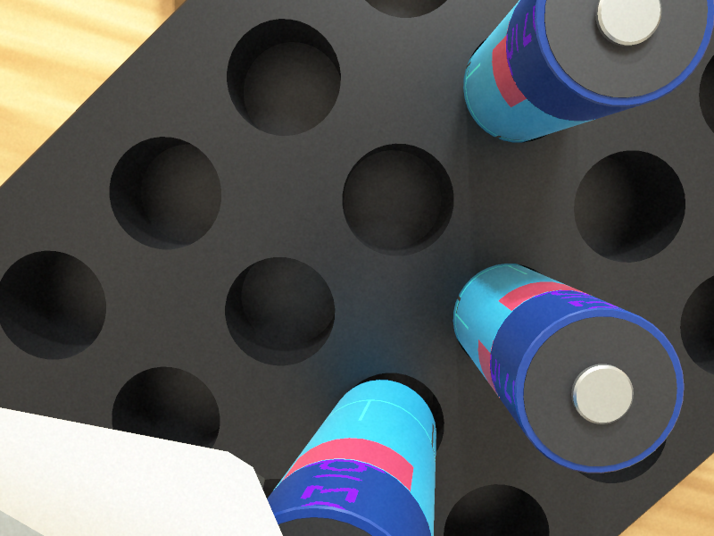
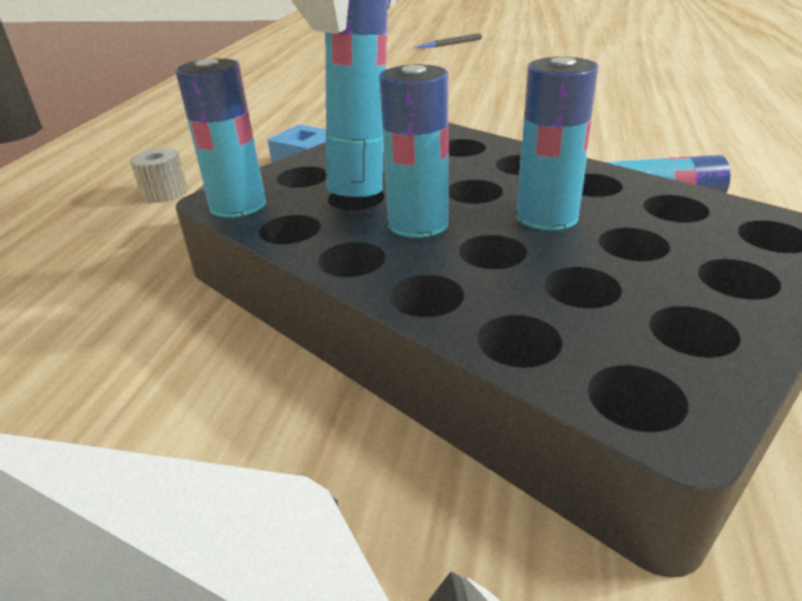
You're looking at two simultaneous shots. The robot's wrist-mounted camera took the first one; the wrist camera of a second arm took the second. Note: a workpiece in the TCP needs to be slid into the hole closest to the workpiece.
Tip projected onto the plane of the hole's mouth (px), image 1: (382, 427)
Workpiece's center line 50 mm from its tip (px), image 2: (355, 46)
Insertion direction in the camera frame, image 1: [0.00, -0.11, 0.99]
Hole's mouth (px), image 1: (390, 425)

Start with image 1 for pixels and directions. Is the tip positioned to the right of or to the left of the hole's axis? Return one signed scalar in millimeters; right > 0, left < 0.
-2
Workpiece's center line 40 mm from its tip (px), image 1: (357, 505)

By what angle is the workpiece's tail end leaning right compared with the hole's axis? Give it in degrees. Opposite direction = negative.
-6

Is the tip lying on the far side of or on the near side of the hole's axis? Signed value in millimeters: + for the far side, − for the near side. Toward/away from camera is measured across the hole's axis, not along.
0

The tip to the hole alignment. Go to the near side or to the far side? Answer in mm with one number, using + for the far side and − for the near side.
0
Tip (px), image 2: (354, 188)

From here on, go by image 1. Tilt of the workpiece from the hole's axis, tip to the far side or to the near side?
Far side

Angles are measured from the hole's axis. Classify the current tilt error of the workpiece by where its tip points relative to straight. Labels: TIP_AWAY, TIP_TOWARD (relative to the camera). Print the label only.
TIP_AWAY
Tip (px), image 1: (382, 432)
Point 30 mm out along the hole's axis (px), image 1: (400, 490)
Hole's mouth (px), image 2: (356, 197)
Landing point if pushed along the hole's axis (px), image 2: (354, 195)
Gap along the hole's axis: 3 mm

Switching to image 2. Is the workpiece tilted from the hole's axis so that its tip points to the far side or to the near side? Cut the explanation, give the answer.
Near side

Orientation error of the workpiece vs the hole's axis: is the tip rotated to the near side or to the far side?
Near side
